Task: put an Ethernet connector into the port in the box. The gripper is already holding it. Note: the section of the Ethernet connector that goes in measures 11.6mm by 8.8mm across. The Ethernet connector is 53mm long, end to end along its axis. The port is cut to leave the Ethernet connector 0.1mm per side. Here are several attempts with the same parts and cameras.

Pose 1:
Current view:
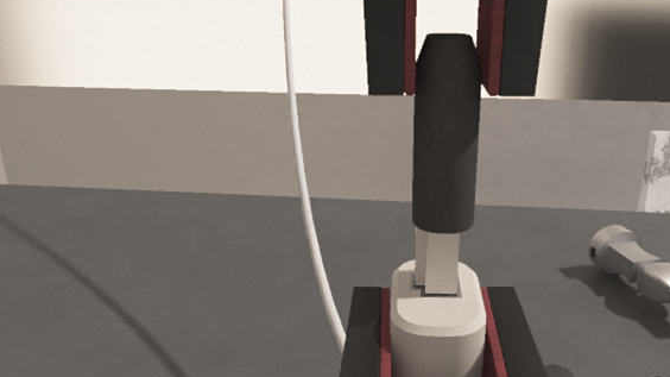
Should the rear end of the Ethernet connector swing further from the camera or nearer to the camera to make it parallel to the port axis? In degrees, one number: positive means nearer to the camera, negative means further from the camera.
0
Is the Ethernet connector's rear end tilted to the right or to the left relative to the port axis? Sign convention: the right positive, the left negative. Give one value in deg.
0
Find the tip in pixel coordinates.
(439, 281)
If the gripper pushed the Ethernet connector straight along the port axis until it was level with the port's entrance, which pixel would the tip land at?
(439, 281)
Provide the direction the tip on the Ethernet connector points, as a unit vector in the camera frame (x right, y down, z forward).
[0.00, 0.93, 0.36]

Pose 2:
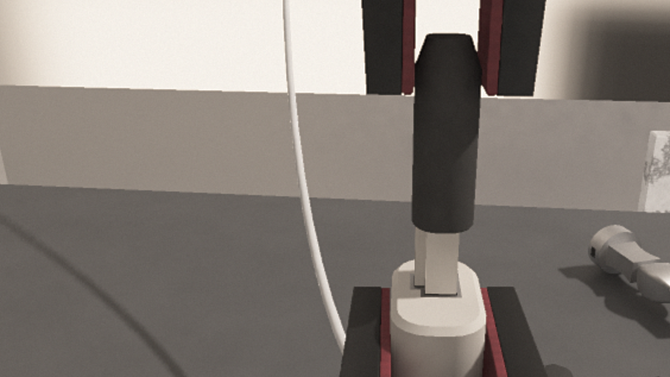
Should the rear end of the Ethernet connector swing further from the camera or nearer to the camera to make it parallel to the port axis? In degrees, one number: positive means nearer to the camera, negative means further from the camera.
0
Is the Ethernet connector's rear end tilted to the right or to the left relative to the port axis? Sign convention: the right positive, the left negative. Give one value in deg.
0
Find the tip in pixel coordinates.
(439, 281)
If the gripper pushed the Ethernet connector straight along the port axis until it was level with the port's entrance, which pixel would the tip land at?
(439, 282)
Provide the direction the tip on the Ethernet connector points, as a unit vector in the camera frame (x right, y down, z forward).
[0.00, 0.93, 0.36]

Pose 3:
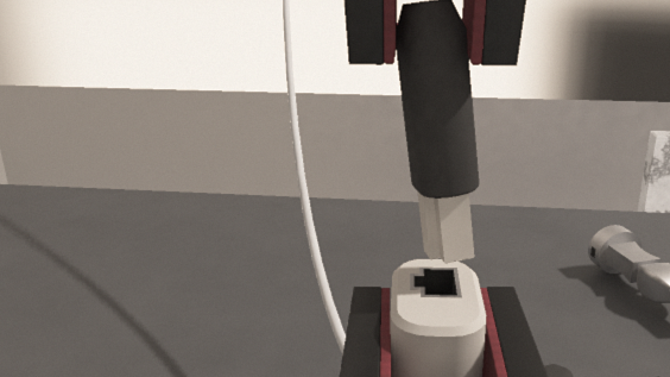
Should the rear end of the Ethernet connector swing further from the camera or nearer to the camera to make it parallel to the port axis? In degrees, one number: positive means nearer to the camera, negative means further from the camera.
2
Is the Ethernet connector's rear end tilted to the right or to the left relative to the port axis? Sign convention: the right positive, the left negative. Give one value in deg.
-8
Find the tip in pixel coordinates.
(451, 251)
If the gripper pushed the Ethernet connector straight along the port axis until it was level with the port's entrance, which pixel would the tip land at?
(450, 278)
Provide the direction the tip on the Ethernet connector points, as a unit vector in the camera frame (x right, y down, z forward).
[0.12, 0.94, 0.31]
